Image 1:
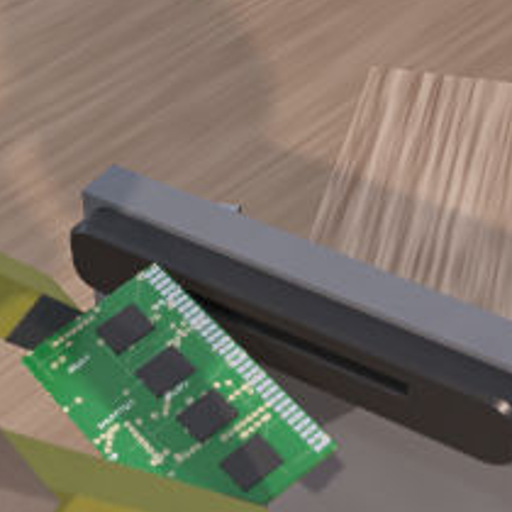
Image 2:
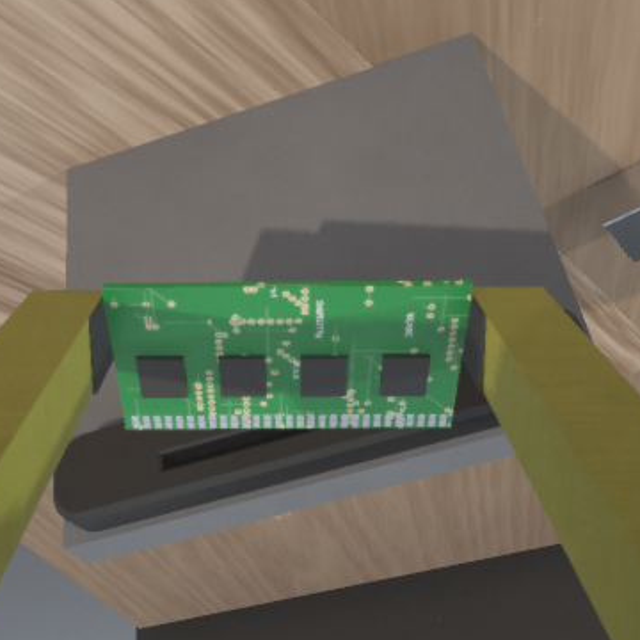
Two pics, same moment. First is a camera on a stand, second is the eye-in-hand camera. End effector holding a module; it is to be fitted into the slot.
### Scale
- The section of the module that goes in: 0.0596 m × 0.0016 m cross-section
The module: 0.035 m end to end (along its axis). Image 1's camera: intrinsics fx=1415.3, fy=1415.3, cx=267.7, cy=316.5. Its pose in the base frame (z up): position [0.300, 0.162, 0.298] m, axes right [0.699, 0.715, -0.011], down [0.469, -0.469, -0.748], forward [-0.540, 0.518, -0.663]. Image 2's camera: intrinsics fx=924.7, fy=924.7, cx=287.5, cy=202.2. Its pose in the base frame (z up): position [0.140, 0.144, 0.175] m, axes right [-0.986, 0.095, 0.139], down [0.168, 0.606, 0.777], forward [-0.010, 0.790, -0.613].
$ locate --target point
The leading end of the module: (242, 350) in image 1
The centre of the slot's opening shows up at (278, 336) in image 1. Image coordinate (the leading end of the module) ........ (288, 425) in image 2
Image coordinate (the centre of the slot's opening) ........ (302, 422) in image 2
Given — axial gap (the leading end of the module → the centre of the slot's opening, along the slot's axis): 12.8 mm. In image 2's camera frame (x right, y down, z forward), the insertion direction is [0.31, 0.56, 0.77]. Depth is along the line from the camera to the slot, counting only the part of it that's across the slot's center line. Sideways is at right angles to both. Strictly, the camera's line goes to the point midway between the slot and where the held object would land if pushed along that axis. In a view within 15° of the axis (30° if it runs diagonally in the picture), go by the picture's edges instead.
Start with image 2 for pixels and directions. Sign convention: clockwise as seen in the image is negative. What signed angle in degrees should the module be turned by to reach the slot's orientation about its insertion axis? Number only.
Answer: 5
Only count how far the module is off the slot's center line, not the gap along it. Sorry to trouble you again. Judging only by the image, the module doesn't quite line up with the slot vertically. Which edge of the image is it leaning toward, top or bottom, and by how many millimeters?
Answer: Bottom, 5.7 mm
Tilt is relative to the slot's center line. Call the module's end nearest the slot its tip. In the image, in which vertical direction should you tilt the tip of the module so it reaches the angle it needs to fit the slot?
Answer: Up
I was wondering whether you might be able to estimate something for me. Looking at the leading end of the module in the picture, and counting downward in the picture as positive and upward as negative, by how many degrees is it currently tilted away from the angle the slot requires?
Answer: +17°
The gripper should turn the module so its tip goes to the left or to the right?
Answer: So the tip goes to the right.
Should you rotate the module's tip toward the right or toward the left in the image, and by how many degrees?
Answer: Toward the right, 17°
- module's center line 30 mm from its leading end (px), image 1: (124, 439)
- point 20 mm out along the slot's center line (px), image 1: (224, 392)
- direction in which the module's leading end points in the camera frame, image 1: [0.77, -0.57, 0.27]
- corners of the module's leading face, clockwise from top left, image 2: (132, 423), (444, 420), (445, 427), (131, 430)
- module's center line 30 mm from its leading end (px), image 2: (287, 308)
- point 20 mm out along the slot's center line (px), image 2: (270, 382)
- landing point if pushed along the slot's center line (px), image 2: (308, 449)
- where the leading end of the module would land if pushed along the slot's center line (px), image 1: (276, 315)
